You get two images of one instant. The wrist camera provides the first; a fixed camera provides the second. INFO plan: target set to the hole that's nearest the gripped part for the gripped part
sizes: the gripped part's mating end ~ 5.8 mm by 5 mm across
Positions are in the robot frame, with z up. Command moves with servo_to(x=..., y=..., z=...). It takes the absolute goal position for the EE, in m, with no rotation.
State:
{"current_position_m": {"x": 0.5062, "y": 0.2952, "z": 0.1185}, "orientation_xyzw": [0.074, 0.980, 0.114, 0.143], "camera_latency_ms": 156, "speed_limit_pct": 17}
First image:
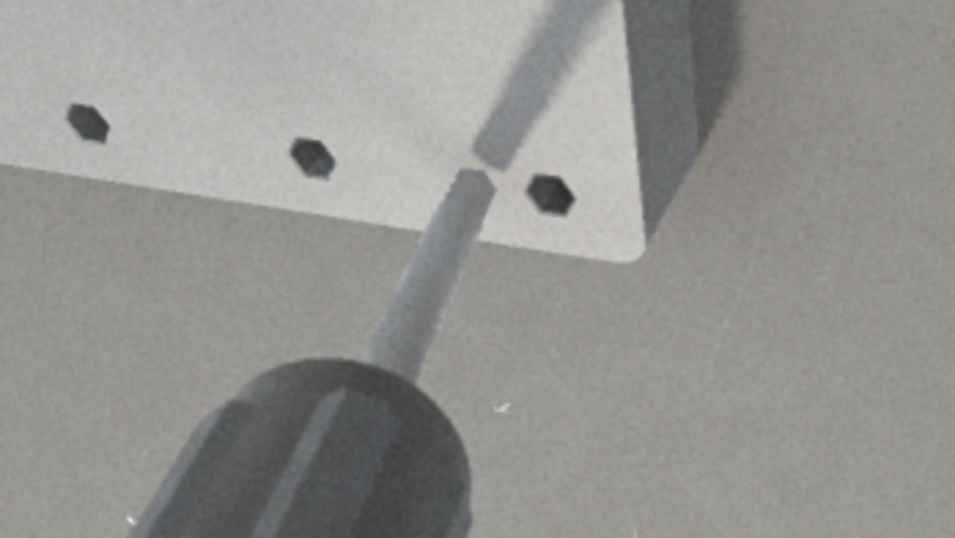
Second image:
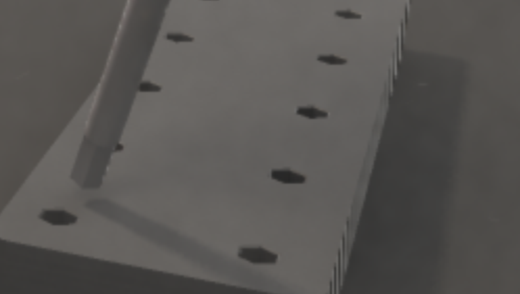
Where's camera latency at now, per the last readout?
156 ms
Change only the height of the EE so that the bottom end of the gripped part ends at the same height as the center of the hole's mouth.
servo_to(x=0.5062, y=0.2952, z=0.1151)
